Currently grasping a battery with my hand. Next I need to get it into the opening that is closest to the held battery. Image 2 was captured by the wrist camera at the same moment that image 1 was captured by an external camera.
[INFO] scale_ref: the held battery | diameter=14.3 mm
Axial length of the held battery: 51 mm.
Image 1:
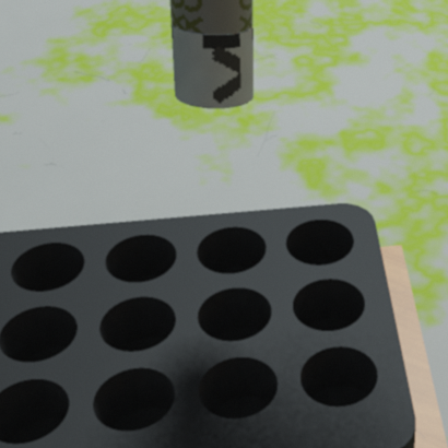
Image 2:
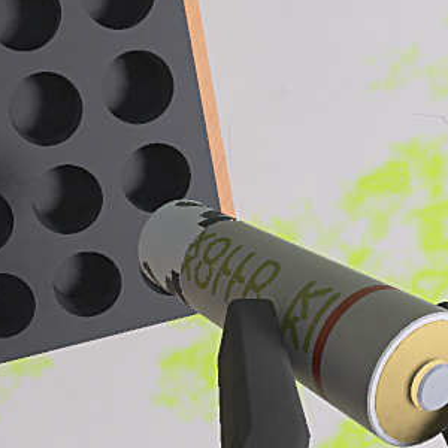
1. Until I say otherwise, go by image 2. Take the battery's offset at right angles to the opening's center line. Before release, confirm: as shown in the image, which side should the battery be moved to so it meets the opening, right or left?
Right

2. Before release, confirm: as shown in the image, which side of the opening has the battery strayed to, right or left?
Left

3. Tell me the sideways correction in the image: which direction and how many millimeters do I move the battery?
Right, 5.2 mm

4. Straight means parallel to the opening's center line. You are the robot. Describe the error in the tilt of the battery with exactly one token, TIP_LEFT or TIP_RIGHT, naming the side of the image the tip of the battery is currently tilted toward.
TIP_LEFT

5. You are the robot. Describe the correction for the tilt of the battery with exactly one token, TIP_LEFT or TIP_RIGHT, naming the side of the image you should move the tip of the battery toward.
TIP_RIGHT

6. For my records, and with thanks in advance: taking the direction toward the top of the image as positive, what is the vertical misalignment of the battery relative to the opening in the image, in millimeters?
-2.7 mm

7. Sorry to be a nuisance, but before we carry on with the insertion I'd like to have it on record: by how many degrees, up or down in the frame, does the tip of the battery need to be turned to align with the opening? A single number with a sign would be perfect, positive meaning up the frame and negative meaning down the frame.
-2°
